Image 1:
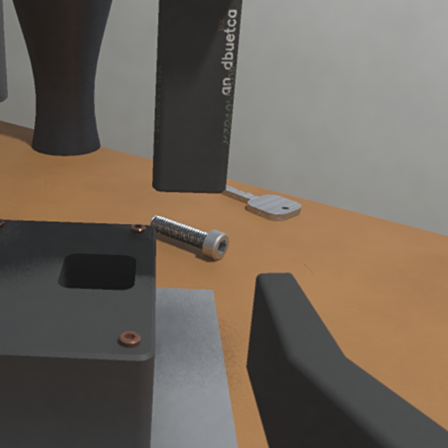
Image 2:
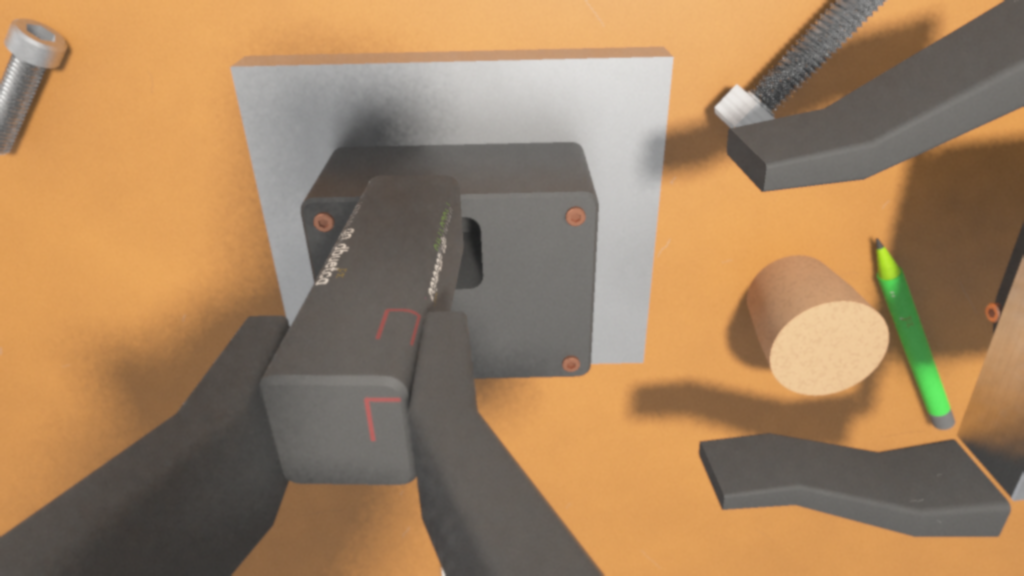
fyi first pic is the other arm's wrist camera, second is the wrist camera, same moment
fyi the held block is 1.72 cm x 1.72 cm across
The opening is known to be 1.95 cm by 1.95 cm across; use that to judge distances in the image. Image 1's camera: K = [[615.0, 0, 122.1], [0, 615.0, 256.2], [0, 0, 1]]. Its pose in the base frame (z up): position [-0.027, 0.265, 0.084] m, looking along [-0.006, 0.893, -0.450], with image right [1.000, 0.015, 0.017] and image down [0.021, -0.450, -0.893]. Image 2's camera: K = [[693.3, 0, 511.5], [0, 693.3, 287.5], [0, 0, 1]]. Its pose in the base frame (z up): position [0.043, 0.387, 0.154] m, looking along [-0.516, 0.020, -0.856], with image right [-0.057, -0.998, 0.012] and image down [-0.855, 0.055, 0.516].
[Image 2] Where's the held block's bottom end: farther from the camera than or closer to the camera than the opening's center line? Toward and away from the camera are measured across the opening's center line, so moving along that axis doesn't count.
closer
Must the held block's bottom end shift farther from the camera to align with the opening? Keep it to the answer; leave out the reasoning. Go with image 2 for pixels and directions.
yes
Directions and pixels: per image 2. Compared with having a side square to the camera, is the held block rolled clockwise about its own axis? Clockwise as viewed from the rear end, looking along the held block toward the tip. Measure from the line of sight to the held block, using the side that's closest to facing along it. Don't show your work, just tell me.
no
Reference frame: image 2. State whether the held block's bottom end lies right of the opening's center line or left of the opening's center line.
left
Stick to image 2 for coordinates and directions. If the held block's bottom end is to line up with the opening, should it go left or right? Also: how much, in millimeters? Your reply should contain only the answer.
right, 6.5 mm
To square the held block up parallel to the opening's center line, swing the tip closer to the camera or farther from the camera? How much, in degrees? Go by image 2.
farther, 0.8°
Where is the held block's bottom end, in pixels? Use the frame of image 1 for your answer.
(187, 182)
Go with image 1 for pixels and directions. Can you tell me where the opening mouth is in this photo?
(98, 270)
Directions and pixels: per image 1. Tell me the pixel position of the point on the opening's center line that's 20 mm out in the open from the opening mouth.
(98, 199)
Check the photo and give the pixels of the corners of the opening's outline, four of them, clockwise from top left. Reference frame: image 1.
(66, 252), (136, 255), (134, 290), (55, 287)
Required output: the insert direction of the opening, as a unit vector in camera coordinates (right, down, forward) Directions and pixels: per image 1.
[-0.02, 0.89, 0.45]
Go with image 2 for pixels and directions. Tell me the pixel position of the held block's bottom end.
(417, 216)
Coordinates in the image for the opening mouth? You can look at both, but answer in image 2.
(441, 254)
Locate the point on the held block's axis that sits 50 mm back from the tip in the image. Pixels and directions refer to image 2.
(358, 381)
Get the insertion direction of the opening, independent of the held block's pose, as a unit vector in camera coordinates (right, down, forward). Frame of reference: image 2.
[-0.01, -0.52, 0.86]
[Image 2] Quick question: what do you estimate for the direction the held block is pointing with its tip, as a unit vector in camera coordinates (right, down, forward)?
[0.04, -0.52, 0.85]
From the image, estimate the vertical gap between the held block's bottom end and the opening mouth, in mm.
24.5 mm
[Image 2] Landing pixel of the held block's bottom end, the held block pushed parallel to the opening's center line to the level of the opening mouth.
(429, 168)
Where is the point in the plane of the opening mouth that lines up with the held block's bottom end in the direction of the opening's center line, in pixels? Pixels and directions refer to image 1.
(181, 271)
